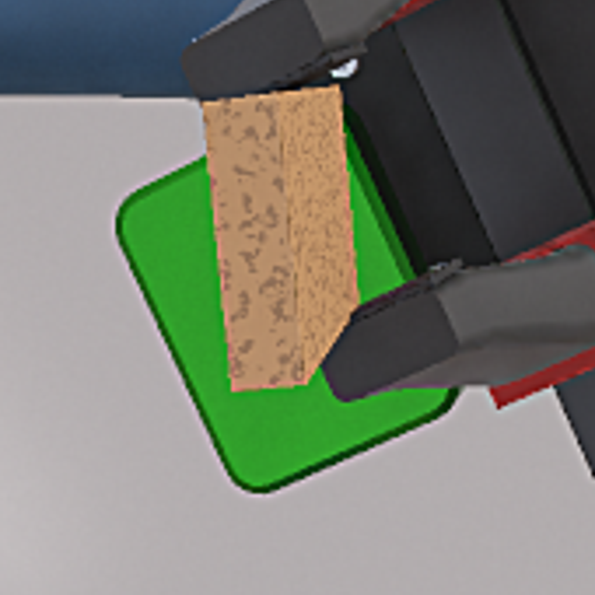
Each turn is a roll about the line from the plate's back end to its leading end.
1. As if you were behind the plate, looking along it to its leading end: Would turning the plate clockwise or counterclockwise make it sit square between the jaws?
clockwise
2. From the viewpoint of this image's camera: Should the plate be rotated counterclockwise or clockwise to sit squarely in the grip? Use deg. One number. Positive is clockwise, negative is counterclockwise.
-19
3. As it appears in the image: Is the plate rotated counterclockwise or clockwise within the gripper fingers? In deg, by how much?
clockwise, 19°
